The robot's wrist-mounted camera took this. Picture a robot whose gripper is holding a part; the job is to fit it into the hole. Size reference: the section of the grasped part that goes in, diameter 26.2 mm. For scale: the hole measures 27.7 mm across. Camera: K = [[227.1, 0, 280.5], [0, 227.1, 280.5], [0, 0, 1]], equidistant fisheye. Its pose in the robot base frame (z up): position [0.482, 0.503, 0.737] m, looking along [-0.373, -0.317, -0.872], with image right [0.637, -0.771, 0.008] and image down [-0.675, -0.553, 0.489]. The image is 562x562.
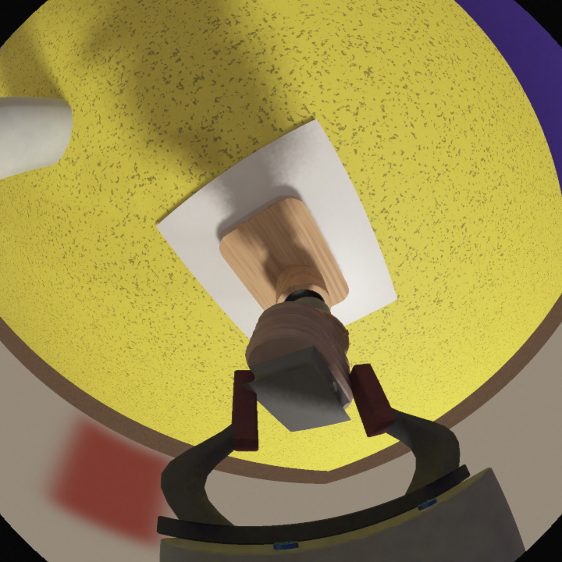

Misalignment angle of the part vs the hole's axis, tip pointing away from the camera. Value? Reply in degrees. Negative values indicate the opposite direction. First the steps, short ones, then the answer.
If it were straight, the part would be seen about 39° from end-on
It's seen about 33° from end-on
Its rear end leans 39 - 33 = 6° closer to the camera, so its tip points farther from the camera
So: +6
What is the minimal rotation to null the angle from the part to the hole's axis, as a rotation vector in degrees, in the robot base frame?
[10, 2, 0]
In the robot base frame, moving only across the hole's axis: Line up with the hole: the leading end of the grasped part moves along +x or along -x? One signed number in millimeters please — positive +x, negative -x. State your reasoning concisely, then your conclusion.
Move right ≈ -2.4 mm, along [0.77, -0.63, 0.00]
Move farther from the camera ≈ 8.2 mm, along [-0.63, -0.77, 0.00]
x: -2.4 × 0.77 + 8.2 × -0.63 = -7.0 mm
So: -7.0
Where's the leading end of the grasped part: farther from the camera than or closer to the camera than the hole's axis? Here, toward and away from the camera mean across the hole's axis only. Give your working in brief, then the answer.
Tip at (309, 315), hole at (303, 307)
Gap along the axis ≈ 19.1 mm
Pushed straight in, it lands at (305, 297)
Its miss has a component of 9.9 px closer to the camera
Scale that way ≈ 1.21 px/mm
Offset = 9.9 / 1.21 = 8.2 mm
So: closer
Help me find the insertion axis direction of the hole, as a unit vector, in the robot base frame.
[0.00, 0.00, -1.00]
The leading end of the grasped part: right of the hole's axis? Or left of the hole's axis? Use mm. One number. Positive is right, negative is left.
+2.4
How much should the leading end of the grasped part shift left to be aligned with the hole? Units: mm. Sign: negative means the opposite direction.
+2.4
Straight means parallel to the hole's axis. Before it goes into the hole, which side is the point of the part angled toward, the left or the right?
It's angled toward the right.
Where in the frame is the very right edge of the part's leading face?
(329, 313)
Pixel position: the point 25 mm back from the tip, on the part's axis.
(306, 342)
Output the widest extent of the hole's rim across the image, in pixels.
40
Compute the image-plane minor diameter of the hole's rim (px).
32
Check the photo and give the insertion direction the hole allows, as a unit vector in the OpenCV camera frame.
[-0.01, -0.49, 0.87]
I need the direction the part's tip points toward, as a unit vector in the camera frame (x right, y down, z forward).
[0.15, -0.41, 0.90]
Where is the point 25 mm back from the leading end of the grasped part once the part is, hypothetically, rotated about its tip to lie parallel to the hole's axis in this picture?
(314, 345)
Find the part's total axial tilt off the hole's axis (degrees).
10
